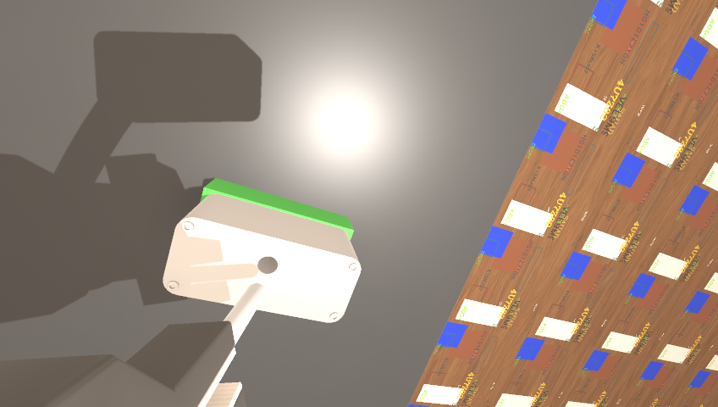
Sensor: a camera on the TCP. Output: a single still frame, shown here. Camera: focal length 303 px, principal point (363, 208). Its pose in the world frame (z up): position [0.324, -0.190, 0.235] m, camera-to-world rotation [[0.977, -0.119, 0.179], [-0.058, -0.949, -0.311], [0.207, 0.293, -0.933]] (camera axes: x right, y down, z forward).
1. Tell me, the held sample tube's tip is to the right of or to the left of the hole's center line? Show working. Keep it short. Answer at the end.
Tip at (257, 290), hole at (267, 265)
Gap along the axis ≈ 23.8 mm
Pushed straight in, it lands at (262, 266)
Its miss has a component of 4.8 px to the left
Scale that way ≈ 1.9 px/mm
Offset = 4.8 / 1.9 = 2.5 mm
Answer: Left
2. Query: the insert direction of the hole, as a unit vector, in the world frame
[0.00, 0.00, -1.00]
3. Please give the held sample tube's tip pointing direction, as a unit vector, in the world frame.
[0.19, -0.09, -0.98]
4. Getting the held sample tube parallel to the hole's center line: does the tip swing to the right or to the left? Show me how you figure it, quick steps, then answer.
Tip at (257, 290)
20 mm back along its center line: (241, 314)
If it were straight, that would be at (251, 317)
The difference has a component of 10.7 px to the left
At about 2.56 px/mm, that's 10.7 / 2.56 = 4.2 mm
Its tail end leans asin(4.2 / 20) = 12° that way, so its tip points to the right
Answer: Left
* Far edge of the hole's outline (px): (265, 273)
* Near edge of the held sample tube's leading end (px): (258, 283)
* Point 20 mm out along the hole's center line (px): (264, 284)
